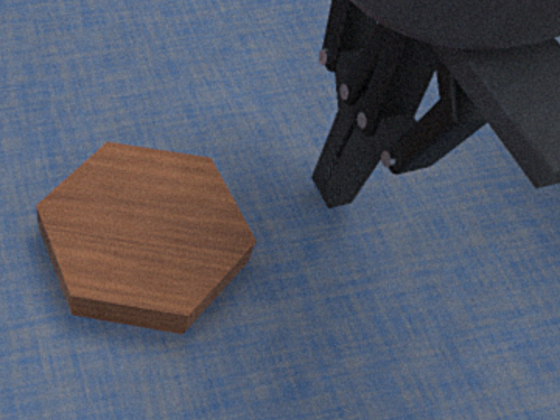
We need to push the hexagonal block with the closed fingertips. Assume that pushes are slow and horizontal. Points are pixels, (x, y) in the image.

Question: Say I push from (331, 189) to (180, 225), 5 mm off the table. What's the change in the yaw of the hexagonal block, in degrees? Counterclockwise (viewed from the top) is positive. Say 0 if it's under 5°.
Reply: 0
